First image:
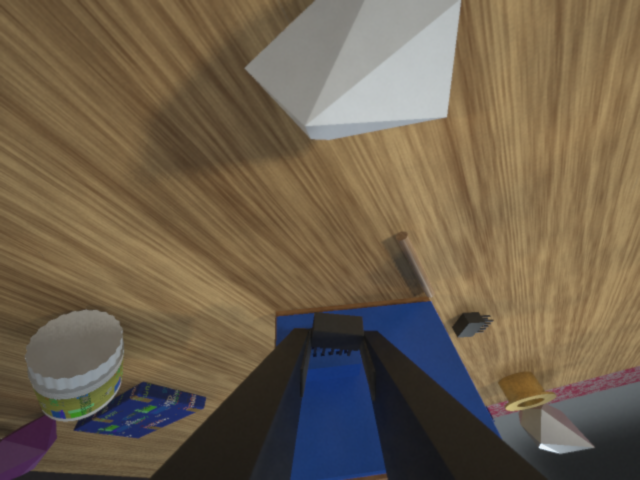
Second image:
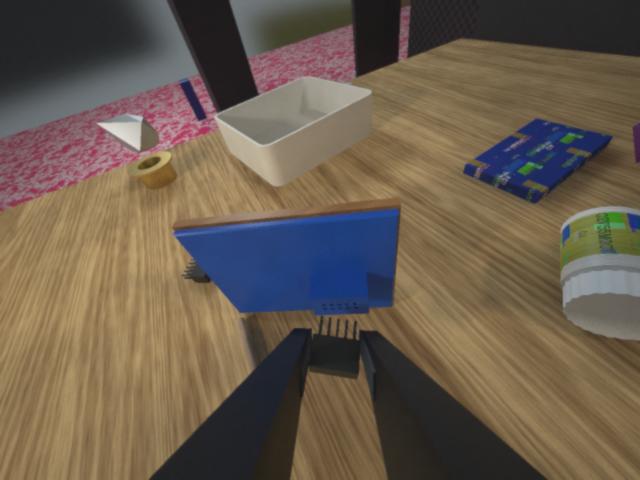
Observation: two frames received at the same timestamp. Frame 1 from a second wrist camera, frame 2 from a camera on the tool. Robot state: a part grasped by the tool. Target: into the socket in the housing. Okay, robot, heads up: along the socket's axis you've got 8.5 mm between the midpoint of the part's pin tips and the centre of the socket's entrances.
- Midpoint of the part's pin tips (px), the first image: (331, 349)
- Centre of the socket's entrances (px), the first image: (329, 349)
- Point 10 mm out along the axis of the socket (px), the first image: (329, 338)
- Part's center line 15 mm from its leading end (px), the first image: (336, 330)
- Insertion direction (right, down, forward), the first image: [0.02, 0.76, 0.65]
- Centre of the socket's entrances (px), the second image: (340, 306)
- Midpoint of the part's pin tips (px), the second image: (338, 320)
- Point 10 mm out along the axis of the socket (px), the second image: (340, 328)
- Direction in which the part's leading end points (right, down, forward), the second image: [0.15, -0.74, 0.65]
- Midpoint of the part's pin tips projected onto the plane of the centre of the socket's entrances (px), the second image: (338, 302)
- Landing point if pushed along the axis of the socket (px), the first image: (331, 358)
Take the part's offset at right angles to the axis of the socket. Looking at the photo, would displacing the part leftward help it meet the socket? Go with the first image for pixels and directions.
Yes
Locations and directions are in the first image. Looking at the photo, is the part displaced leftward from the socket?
No
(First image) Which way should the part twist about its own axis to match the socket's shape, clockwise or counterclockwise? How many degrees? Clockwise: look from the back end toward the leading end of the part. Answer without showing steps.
9° counterclockwise
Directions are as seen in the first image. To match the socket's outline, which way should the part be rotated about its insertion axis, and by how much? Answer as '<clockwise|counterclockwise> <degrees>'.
counterclockwise 9
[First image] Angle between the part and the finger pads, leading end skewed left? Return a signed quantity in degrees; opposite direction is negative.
6
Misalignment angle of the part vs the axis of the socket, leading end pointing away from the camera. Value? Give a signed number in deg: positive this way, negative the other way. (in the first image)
-1
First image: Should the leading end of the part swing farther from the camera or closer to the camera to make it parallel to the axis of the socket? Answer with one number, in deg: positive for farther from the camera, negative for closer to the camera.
1
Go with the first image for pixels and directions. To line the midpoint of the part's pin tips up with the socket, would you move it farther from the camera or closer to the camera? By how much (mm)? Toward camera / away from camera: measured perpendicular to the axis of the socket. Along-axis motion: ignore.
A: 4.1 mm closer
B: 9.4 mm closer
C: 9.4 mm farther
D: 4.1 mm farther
D
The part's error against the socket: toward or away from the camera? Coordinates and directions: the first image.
Toward
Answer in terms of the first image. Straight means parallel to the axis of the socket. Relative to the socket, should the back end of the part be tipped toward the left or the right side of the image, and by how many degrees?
Toward the left side, 6 degrees
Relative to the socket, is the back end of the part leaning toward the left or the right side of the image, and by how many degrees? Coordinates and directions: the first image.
Toward the right side, 6 degrees
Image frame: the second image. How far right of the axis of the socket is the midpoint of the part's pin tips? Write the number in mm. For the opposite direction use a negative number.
-0.7
